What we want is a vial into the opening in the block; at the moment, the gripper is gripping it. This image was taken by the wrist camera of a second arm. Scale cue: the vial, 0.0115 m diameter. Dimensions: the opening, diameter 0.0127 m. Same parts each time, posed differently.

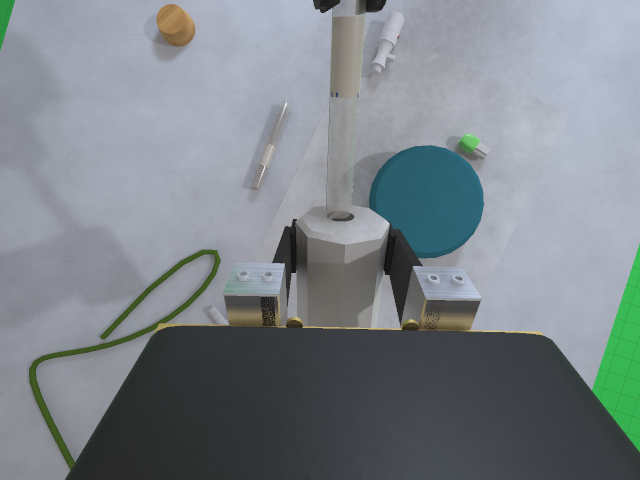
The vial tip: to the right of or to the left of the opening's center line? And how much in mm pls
1.3 mm left
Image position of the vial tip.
(338, 213)
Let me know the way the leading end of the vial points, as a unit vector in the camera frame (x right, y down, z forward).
[-0.02, 0.88, 0.48]

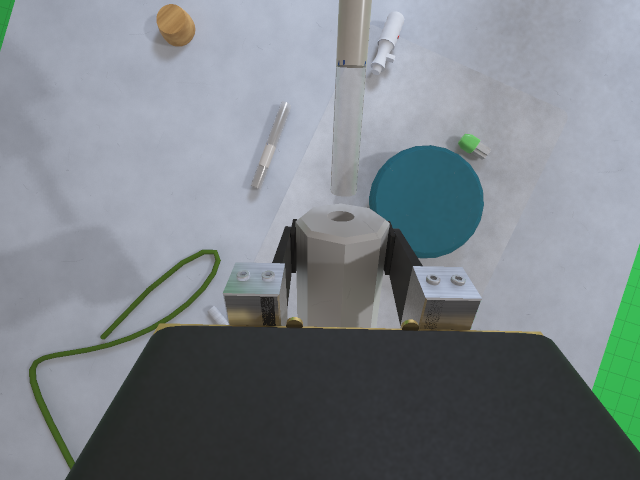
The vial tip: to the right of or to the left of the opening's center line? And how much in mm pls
0.6 mm right
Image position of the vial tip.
(343, 193)
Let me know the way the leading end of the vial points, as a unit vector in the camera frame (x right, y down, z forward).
[-0.03, 0.91, 0.41]

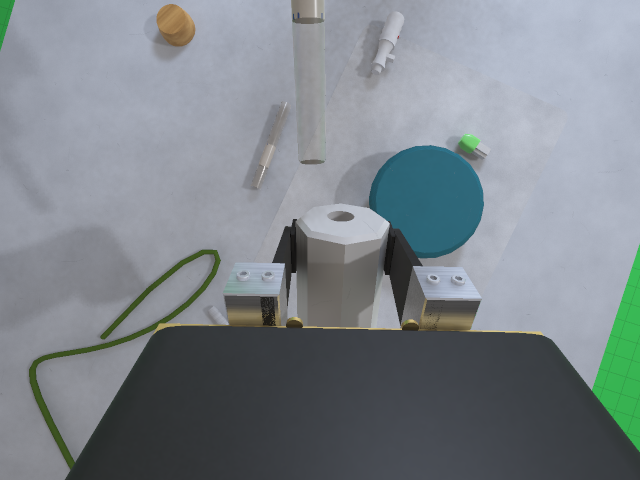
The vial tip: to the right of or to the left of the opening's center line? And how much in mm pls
13.2 mm left
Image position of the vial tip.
(312, 162)
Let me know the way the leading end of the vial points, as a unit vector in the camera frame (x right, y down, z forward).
[0.02, 0.91, 0.42]

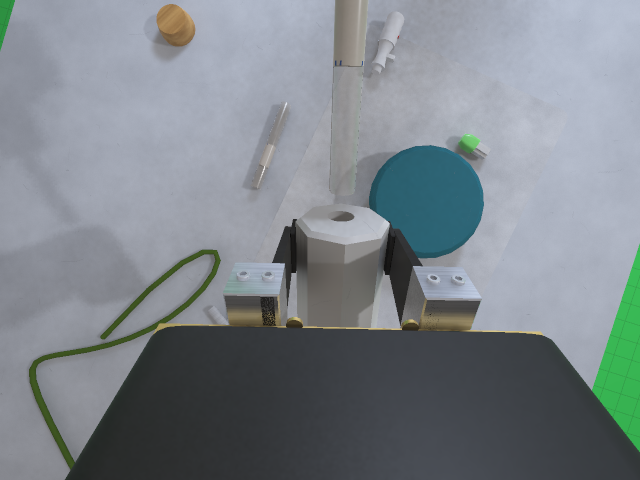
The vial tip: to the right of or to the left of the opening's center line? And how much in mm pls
0.0 mm
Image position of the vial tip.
(341, 191)
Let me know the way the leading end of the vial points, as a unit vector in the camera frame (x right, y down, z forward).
[-0.02, 0.89, 0.46]

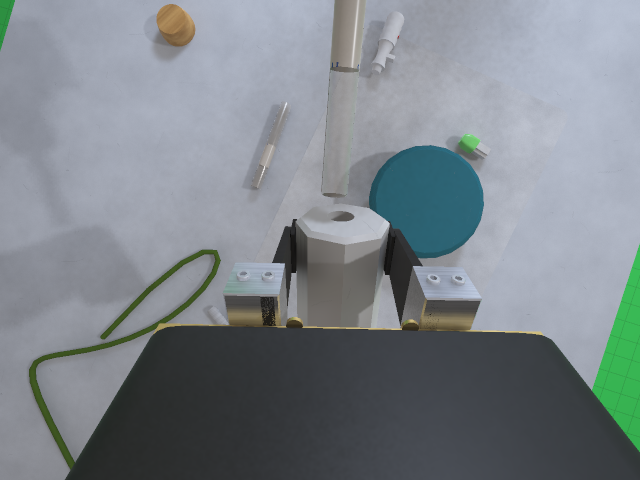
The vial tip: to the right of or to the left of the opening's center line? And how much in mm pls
3.5 mm left
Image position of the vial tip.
(333, 195)
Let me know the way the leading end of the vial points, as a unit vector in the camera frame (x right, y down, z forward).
[-0.07, 0.94, 0.33]

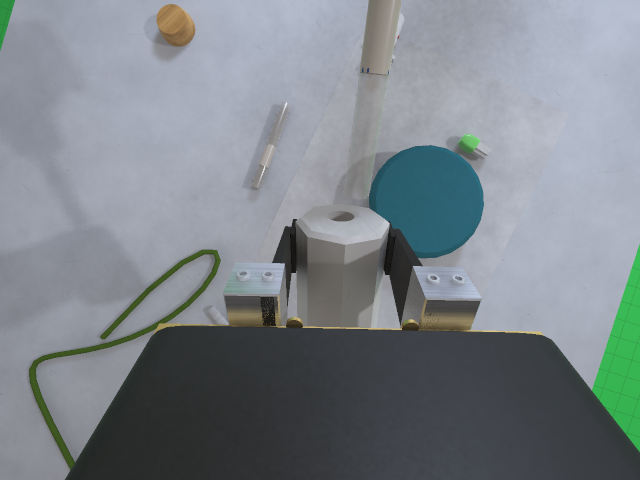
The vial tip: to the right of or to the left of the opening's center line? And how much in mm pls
6.3 mm right
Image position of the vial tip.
(355, 195)
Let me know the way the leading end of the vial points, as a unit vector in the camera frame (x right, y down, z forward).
[-0.09, 0.89, 0.44]

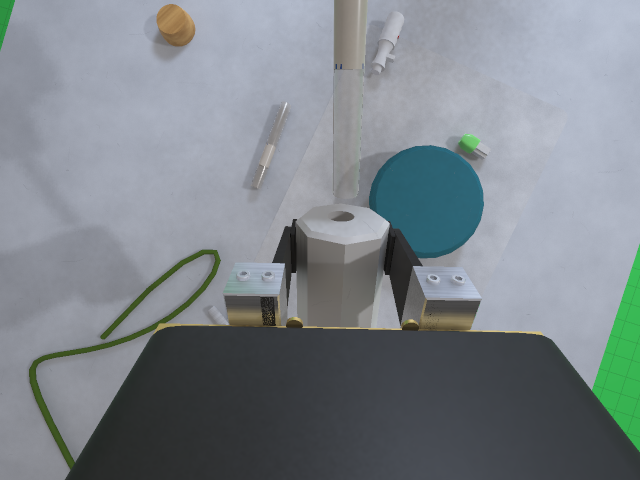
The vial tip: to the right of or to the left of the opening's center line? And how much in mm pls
1.7 mm right
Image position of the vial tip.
(345, 194)
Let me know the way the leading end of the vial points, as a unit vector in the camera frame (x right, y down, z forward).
[0.01, 0.89, 0.46]

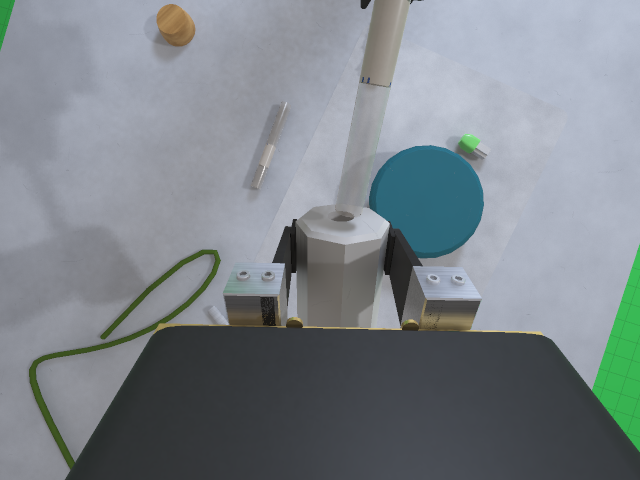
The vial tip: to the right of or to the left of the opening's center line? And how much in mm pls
3.2 mm right
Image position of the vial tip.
(348, 212)
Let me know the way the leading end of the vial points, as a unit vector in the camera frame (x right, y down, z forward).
[-0.16, 0.89, 0.42]
